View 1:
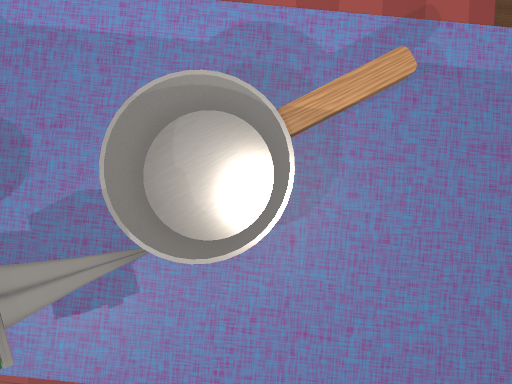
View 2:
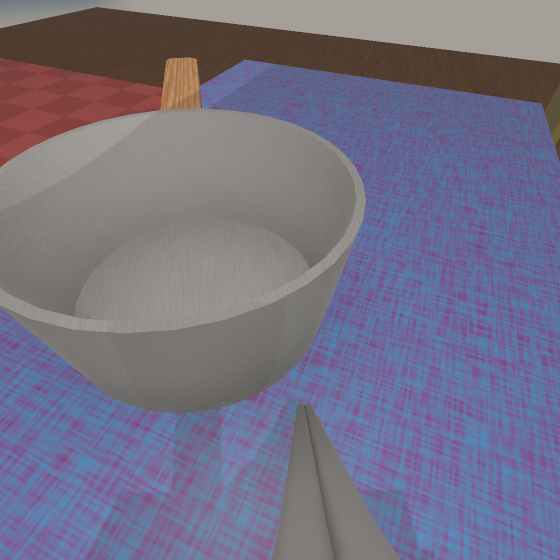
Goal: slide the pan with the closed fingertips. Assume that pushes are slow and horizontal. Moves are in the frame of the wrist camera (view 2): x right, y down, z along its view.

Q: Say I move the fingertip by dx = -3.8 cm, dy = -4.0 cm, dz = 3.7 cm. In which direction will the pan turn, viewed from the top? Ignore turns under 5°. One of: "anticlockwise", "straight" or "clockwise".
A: straight

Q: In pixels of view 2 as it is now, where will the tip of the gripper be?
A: (218, 298)

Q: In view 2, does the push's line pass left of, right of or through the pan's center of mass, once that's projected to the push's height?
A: Through it

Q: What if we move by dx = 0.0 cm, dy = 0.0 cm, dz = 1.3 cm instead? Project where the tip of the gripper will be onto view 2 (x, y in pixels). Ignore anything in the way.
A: (301, 401)

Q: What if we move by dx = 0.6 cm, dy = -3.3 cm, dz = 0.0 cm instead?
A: (319, 324)
